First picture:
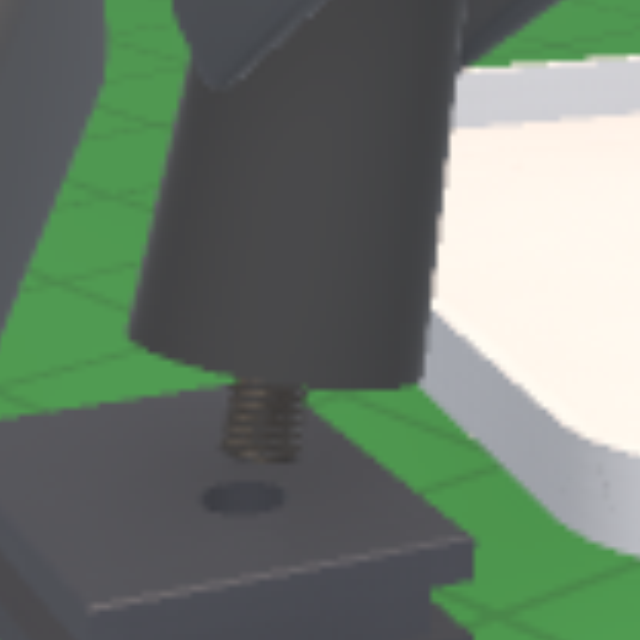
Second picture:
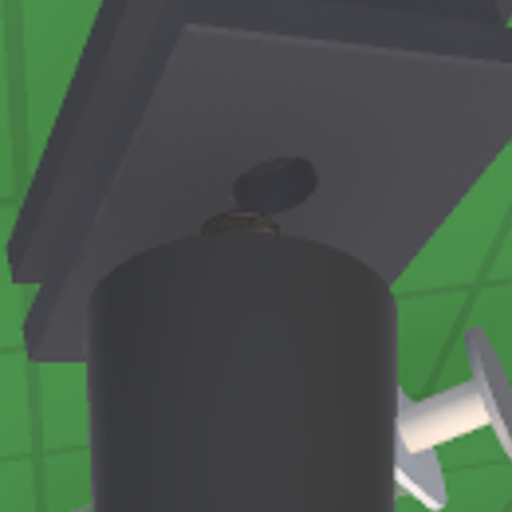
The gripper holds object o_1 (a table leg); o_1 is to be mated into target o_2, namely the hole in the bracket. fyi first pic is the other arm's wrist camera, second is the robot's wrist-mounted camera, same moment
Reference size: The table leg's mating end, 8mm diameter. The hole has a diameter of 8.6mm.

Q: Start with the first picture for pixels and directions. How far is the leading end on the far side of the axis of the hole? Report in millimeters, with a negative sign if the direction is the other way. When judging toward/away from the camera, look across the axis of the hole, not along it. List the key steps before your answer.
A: The first picture: leading end at (258,453), hole at (243,498)
The second picture: leading end at (240,233), hole at (274,187)
Let g be the gap along the axis, d the offset away from the first picture's camera, and s the offset to the right in the first picture
s ≈ 1.4 mm
In the first picture it looks 4.3 mm out along the axis: 0.93 g + 0.37 d = 4.3
In the second picture it looks -4.3 mm across the axis (right is positive): -0.81 d - 0.58 s = -4.3
Solving: g = 2.9 mm, d = 4.3 mm
=> +4.3
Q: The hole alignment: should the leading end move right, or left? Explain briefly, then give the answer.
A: Leading end at (258,453), hole at (243,498)
Gap along the axis ≈ 2.9 mm
Pushed straight in, it lands at (258,481)
Its miss has a component of 14.7 px right
Scale that way ≈ 10.41 px/mm
Offset = 14.7 / 10.41 = 1.4 mm
=> left
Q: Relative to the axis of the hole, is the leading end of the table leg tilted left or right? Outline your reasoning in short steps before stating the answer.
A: Leading end at (258,453)
30 mm back along its center line: (309,155)
If it were straight, that would be at (255,159)
The difference has a component of 54.0 px right
At about 10.49 px/mm, that's 54.0 / 10.49 = 5.1 mm
Its rear end leans asin(5.1 / 30) = 10° that way, so its leading end points left
=> left
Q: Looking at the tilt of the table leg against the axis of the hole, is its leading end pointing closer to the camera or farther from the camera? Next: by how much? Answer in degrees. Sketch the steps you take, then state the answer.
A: If it were straight, the table leg would be seen about 69° from end-on
It's seen about 76° from end-on
Its rear end leans 76 - 69 = 7° farther from the camera, so its leading end points closer to the camera
=> closer, 7 degrees
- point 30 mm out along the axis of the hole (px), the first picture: (240,200)
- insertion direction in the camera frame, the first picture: [-0.02, 0.98, 0.22]
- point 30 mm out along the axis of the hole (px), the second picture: (351,470)
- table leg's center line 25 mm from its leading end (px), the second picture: (243,470)
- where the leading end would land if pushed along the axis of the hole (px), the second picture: (233,208)
